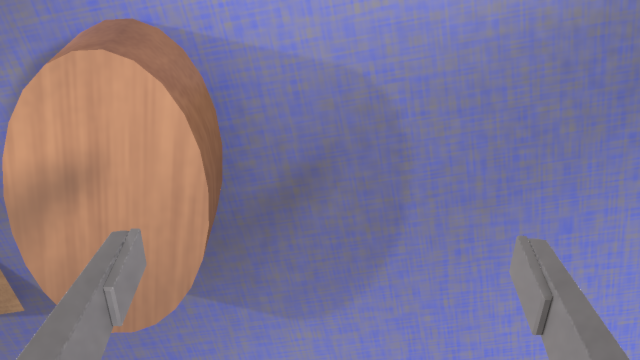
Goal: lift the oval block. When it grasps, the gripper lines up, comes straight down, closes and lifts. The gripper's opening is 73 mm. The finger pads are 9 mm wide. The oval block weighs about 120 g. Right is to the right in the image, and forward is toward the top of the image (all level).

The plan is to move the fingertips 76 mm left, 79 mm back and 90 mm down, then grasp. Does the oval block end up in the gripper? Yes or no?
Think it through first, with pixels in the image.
Open fingertips: (42, 261) and (227, 264)
Their height above the table: 18 mm
Way in: clear.
The fingers overlap it by 13 mm from their tips.
Width at the pads: 60 mm
Once gripped, the pads press on it about 20° from head-on.
Weight: about 120 g
Center of mass: (120, 188), 33 mm horizontally from the middle of where it's gripped
The pads can hold that.
Answer: Yes
